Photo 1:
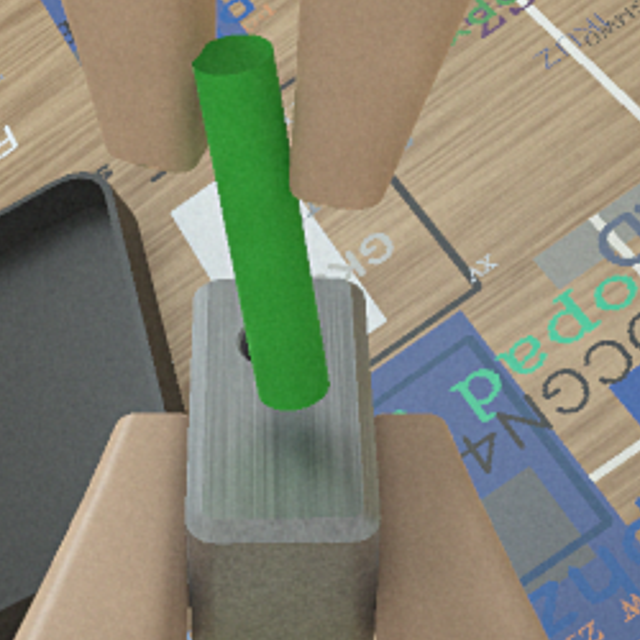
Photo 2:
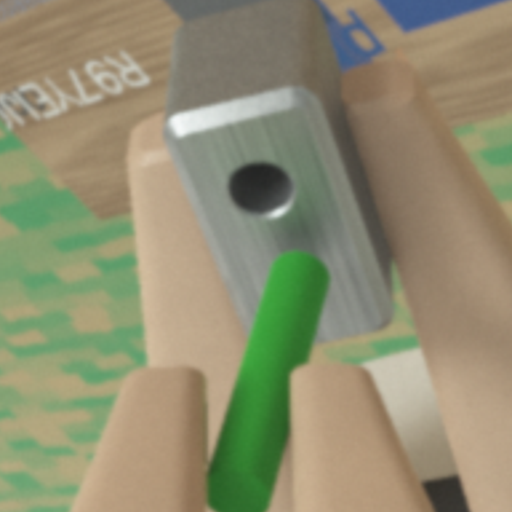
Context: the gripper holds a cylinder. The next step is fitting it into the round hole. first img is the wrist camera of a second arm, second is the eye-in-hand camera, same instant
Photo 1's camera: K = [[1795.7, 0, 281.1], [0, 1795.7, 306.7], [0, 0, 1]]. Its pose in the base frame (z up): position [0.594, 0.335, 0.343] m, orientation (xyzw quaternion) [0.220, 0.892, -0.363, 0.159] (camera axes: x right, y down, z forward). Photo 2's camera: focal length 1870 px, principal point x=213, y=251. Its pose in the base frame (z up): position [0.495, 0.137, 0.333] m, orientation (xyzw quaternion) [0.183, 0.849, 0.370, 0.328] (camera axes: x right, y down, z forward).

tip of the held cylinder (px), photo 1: x=293, y=387
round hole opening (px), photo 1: x=276, y=341
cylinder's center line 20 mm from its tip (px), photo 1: x=255, y=180
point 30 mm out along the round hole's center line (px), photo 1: x=275, y=46
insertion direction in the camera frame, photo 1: [0.00, 0.75, 0.67]
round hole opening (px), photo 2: x=260, y=190
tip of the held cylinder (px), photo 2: x=300, y=276
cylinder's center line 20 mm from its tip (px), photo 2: x=260, y=412
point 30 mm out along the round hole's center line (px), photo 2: x=251, y=413
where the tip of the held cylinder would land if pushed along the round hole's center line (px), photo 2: x=300, y=256
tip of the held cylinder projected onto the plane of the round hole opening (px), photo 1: x=293, y=413

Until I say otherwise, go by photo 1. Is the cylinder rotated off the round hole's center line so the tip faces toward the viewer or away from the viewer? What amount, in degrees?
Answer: toward, 5°

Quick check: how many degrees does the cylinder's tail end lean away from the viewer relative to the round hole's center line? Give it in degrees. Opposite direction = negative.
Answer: +5

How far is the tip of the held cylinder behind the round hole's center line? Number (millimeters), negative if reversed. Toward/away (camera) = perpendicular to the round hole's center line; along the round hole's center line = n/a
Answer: -8.7

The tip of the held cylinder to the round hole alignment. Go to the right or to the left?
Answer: left

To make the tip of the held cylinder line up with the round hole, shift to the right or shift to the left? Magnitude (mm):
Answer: left, 1.4 mm

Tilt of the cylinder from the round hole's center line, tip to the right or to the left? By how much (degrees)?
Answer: right, 8°

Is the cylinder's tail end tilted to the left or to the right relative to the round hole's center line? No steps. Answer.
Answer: left
